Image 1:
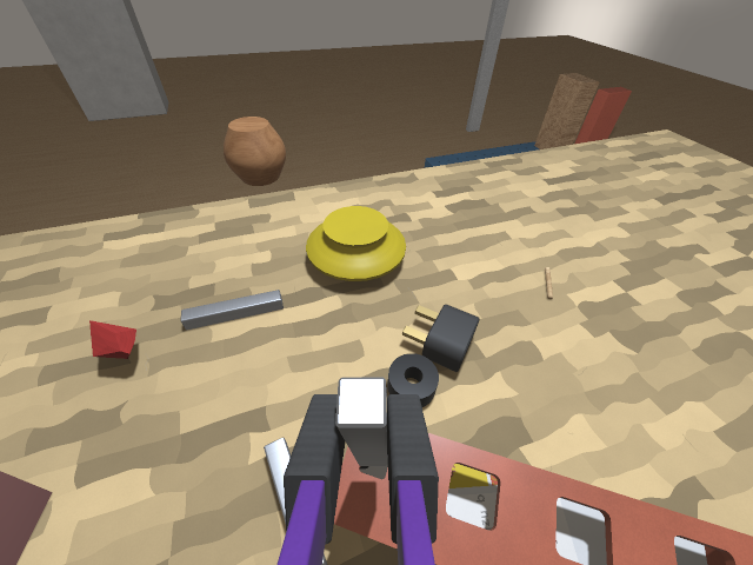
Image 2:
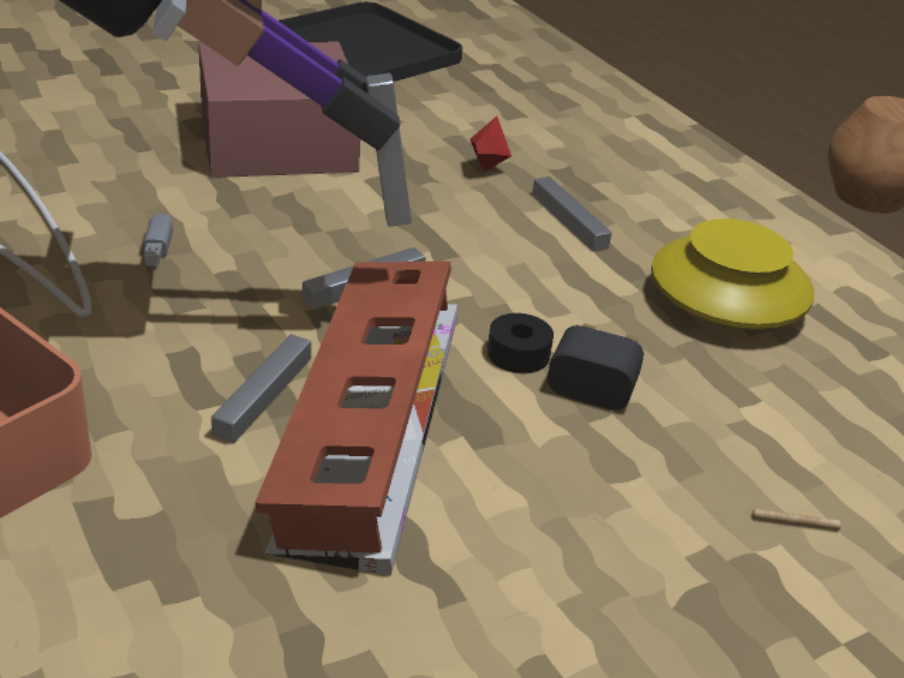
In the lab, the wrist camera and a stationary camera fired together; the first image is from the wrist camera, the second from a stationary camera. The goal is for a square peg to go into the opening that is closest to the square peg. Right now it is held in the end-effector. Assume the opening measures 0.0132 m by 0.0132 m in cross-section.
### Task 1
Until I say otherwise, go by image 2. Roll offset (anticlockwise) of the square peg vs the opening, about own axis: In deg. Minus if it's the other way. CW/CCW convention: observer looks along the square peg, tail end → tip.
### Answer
17

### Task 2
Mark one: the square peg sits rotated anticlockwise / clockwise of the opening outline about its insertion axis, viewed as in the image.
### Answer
anticlockwise

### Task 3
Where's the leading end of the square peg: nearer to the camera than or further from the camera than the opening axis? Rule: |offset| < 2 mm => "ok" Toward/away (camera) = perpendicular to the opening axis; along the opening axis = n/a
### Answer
ok

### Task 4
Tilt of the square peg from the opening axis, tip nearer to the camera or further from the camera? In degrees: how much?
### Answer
0°
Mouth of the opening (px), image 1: (375, 460)
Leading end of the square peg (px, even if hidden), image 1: (373, 450)
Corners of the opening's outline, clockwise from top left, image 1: (366, 442), (392, 450), (384, 480), (357, 471)
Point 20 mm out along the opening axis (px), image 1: (373, 454)
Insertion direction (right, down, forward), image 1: [0.03, 0.56, 0.83]
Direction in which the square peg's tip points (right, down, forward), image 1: [0.03, 0.56, 0.83]
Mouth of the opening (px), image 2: (406, 277)
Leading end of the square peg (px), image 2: (398, 220)
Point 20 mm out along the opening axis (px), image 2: (401, 241)
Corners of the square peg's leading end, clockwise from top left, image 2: (386, 217), (408, 213), (410, 223), (389, 226)
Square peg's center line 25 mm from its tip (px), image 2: (392, 173)
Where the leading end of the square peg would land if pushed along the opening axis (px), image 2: (406, 277)
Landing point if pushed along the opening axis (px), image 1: (375, 460)
